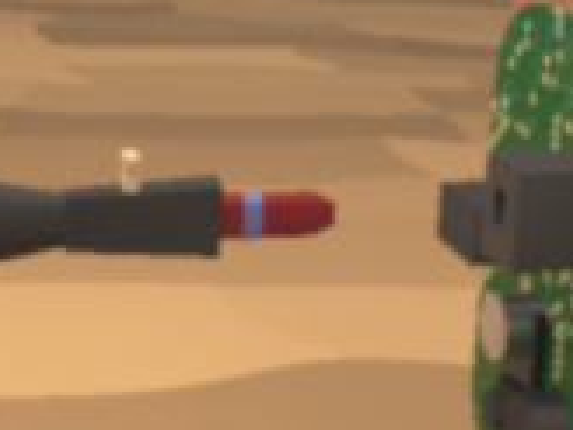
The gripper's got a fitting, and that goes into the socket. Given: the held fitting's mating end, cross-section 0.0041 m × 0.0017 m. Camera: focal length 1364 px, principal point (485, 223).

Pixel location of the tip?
(334, 213)

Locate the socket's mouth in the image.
(498, 210)

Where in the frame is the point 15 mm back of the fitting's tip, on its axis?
(158, 218)

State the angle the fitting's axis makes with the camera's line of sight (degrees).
74 degrees

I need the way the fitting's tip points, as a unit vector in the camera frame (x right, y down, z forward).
[0.93, -0.03, 0.38]

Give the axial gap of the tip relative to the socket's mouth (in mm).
16.6 mm

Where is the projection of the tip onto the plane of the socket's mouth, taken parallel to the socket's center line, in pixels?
(510, 207)

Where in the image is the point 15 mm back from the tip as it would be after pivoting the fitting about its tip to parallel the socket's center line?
(158, 218)

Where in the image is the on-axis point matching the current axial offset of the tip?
(325, 216)

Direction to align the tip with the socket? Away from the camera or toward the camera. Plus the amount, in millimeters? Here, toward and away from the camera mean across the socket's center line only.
Away, 2.9 mm

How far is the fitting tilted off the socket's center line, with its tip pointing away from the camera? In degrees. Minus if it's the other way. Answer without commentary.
0

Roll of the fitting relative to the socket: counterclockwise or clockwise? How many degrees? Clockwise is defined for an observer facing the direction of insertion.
Can't tell exactly from this view: somewhere between 20 degrees clockwise and 15 degrees counterclockwise. I'd look again from closer, or from another side.

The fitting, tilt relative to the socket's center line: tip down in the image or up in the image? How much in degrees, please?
0 degrees

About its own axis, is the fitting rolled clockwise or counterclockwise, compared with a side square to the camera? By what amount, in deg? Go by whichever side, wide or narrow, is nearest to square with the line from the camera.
Unclear from this view: somewhere between 28 degrees clockwise and 8 degrees counterclockwise. A closer look or another angle would help.
